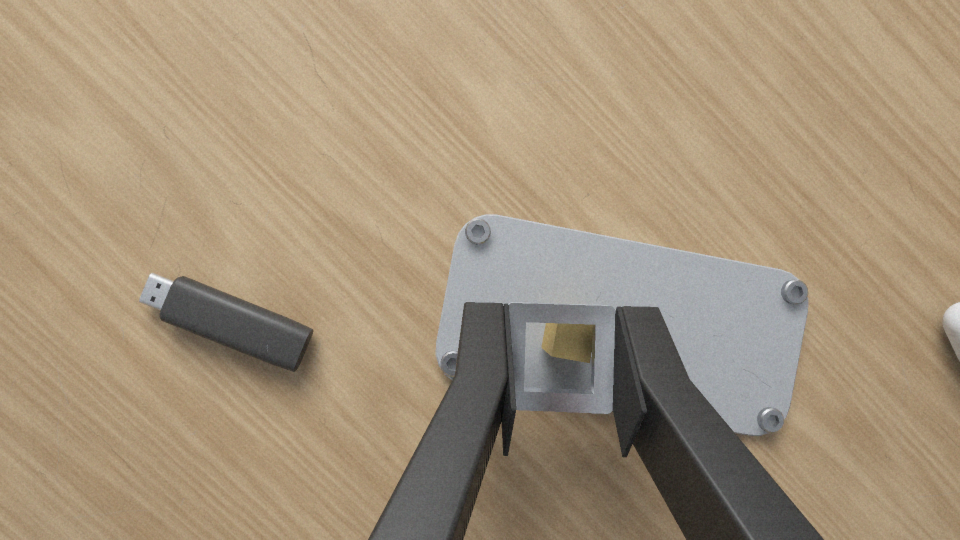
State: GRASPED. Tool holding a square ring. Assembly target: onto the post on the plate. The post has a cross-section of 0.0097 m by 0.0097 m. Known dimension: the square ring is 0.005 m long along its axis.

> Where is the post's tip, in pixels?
[574, 340]

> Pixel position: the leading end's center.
[558, 355]

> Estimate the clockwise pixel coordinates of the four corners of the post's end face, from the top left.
[558, 317], [596, 324], [589, 363], [551, 356]

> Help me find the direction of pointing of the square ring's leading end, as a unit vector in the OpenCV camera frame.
[0.05, 0.01, 1.00]

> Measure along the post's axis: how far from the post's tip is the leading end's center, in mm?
Hard to tell when looking along the axis: roughly 1 to 17 mm. A side view would settle it.

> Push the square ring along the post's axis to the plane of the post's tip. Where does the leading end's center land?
[555, 353]

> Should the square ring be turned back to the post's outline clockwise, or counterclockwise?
clockwise

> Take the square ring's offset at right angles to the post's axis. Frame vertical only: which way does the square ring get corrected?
Toward the top

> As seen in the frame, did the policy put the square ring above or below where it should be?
Below

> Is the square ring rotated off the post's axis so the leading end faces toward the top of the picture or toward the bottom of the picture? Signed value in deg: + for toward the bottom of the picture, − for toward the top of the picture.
1

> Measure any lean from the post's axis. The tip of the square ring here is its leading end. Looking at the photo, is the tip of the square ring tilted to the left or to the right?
To the right.

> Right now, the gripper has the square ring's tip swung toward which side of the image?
Right
